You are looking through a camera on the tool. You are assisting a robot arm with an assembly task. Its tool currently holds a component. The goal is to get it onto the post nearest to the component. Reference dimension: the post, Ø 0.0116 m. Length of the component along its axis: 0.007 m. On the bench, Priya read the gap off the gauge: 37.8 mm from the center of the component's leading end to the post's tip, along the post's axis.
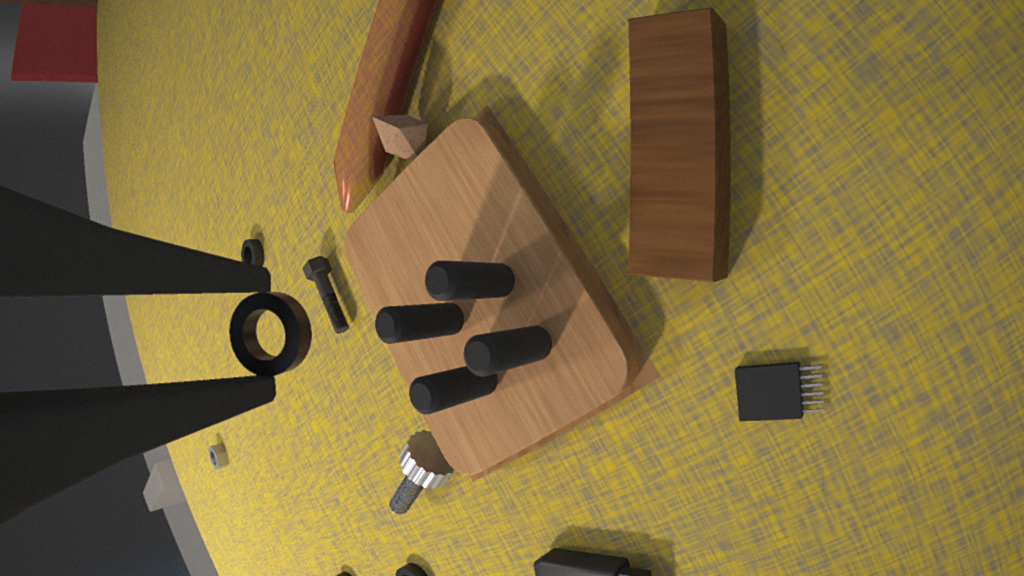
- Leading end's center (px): [276, 332]
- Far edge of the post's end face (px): [375, 326]
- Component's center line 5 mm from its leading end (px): [267, 334]
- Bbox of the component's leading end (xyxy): [243, 291, 312, 372]
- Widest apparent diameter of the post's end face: 26 px
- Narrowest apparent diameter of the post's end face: 19 px
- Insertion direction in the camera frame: [0.50, -0.02, 0.87]
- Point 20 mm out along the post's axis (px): [335, 330]
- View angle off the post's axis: 43.4°
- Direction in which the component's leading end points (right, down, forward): [0.08, -0.02, 1.00]
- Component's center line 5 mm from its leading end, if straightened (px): [261, 333]
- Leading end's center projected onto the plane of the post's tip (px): [375, 323]

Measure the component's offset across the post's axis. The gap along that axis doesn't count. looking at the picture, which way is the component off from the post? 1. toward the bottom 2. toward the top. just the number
2

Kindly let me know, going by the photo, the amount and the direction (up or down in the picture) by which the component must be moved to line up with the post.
Down, 1.0 mm

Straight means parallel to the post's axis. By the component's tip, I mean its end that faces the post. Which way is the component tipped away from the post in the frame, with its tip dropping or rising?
rising

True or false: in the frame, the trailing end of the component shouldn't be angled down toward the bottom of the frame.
True

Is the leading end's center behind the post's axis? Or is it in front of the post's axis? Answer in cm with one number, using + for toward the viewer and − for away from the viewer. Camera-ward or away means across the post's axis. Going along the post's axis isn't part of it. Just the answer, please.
-0.36

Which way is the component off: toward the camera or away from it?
Away from the camera, 3.6 mm.

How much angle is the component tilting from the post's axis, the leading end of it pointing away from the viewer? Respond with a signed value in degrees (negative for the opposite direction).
25.3

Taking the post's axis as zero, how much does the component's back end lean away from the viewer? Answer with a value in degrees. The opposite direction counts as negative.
-25.3
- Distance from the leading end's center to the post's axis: 0.37 cm
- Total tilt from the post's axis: 25.4°
